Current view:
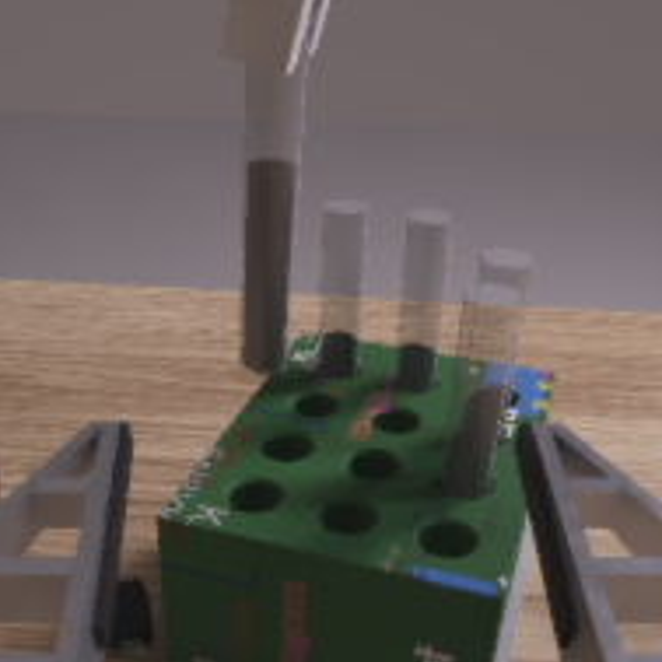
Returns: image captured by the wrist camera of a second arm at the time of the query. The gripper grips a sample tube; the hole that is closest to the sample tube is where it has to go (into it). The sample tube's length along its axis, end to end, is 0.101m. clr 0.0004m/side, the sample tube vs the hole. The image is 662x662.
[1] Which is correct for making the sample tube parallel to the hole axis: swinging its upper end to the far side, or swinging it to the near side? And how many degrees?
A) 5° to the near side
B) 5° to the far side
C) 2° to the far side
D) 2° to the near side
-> B
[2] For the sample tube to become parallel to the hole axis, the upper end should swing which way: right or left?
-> Left
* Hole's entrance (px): (285,445)
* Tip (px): (262,365)
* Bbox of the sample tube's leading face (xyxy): [240, 353, 284, 377]
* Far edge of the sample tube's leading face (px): (263,354)
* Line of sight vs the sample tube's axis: 58°
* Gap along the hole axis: 26 mm
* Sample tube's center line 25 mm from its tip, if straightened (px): (263,281)
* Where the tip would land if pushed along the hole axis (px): (262,443)
